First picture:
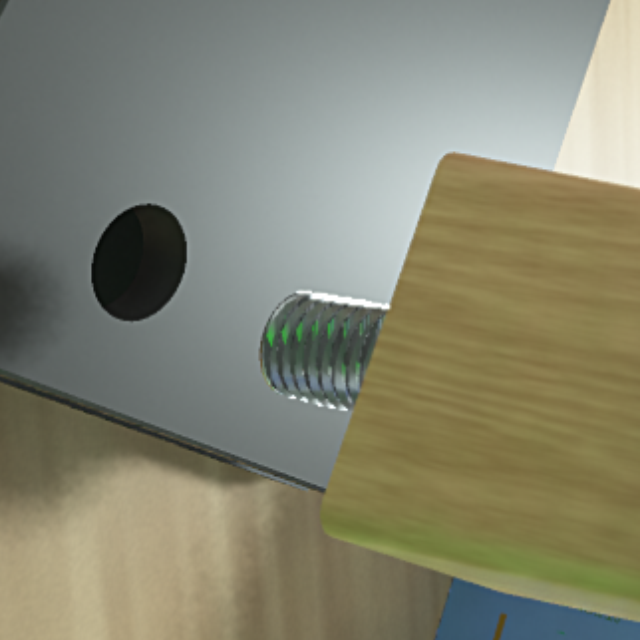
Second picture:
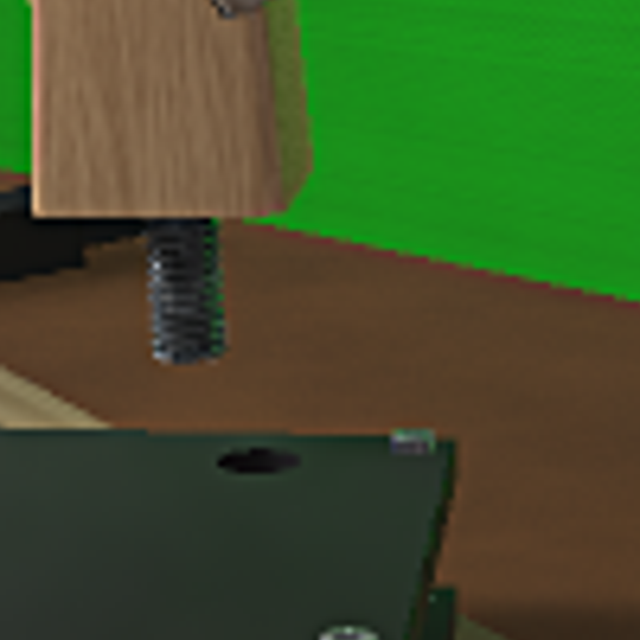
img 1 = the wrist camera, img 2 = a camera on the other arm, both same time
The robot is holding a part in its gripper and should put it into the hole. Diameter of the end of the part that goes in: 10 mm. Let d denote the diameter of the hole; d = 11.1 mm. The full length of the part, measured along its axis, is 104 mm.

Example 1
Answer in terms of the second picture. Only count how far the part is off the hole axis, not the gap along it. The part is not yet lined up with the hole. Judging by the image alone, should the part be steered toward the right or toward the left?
Toward the right
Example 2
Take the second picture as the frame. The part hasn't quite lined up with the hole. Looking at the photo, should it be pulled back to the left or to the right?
It should be pulled back to the right.
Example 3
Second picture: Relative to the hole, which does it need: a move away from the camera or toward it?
toward
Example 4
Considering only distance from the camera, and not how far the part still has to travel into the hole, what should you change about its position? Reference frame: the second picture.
Move it closer to the camera
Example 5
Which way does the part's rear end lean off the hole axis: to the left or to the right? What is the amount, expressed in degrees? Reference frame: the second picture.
Left, 1°
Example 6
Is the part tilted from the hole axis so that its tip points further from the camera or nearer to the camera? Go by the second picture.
Further
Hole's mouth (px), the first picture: (140, 262)
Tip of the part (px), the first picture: (294, 343)
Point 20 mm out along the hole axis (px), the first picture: (294, 296)
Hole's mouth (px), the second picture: (259, 461)
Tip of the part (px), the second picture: (190, 354)
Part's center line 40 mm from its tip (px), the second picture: (170, 41)
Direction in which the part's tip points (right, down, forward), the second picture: [0.02, 0.93, 0.37]
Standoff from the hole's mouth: 13.6 mm
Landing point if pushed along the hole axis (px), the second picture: (193, 454)
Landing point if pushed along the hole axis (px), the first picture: (194, 318)
